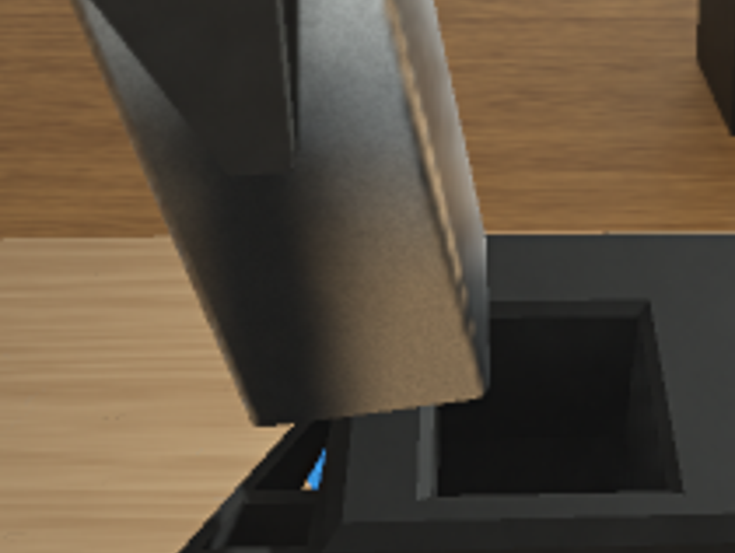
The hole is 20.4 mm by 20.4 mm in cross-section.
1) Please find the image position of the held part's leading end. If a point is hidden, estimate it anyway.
[375, 321]

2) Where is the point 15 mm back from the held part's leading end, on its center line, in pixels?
[335, 192]

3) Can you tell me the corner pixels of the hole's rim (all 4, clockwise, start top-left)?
[436, 310], [639, 307], [668, 483], [430, 488]

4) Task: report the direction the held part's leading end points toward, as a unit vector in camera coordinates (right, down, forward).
[0.14, 0.82, 0.56]

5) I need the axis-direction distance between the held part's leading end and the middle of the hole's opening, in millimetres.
8.9

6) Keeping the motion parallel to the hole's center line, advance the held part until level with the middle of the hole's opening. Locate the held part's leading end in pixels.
[379, 388]

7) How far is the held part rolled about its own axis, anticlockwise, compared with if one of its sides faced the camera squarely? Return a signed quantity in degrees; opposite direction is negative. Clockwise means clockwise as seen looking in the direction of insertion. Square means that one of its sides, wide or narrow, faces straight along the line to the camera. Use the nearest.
-16

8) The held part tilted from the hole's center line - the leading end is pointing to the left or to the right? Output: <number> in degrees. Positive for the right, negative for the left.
10

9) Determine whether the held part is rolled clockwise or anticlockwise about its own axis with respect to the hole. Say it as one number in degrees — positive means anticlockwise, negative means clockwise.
0

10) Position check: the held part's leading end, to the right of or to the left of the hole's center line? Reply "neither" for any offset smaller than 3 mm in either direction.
Left

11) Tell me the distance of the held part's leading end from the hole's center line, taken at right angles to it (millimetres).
15.2
